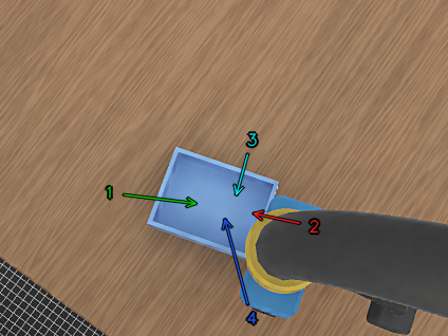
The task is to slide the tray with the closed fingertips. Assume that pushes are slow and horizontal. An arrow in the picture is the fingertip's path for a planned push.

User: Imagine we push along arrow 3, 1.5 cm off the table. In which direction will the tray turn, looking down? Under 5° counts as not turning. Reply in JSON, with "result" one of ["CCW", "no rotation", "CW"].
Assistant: {"result": "CW"}
